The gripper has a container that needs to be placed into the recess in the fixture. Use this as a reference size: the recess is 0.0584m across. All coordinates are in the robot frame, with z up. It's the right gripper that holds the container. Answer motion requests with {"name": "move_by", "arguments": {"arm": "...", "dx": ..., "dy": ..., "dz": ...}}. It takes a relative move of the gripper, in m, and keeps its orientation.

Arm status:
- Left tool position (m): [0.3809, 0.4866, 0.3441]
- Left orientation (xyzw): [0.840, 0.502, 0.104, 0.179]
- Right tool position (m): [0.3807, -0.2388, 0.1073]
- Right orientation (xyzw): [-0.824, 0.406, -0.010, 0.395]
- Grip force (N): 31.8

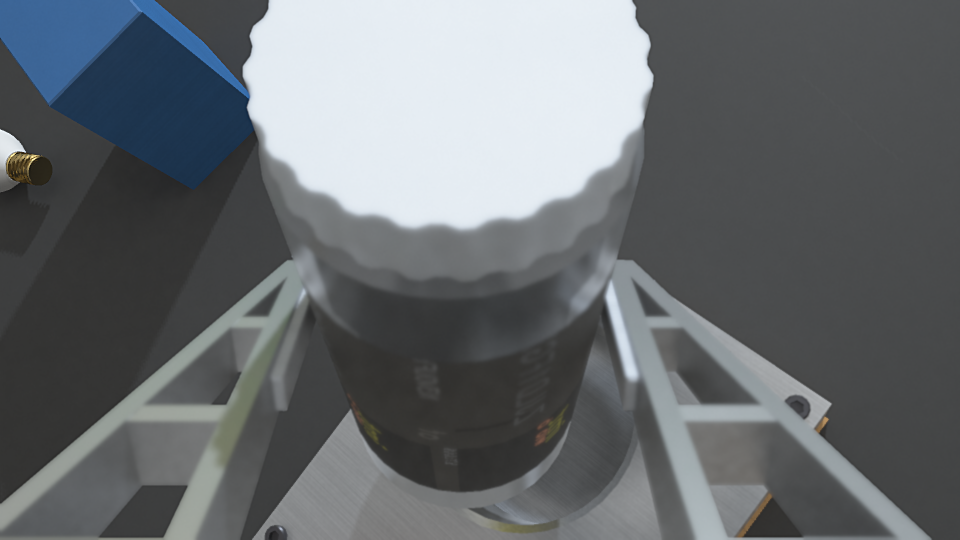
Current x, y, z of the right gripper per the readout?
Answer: [0.3807, -0.2388, 0.1073]
